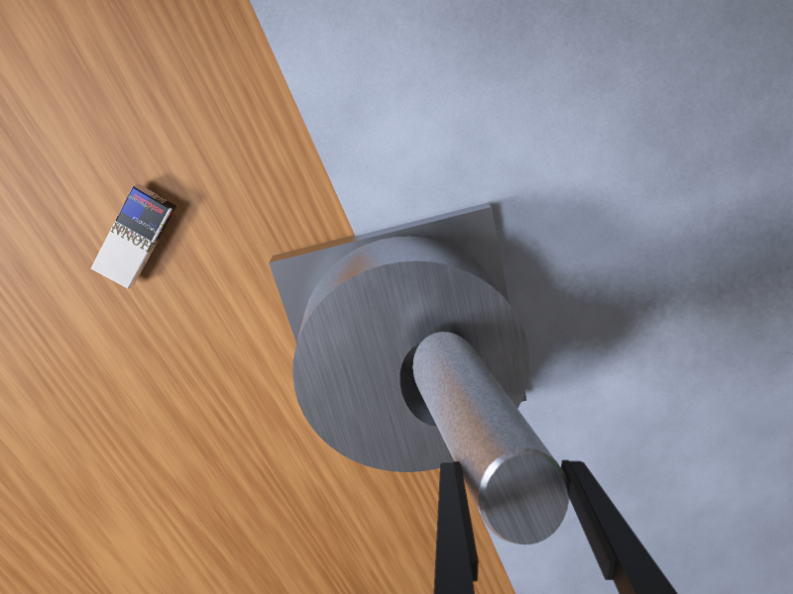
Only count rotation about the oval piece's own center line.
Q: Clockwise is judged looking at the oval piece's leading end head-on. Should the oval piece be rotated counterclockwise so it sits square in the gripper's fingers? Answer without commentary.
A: yes
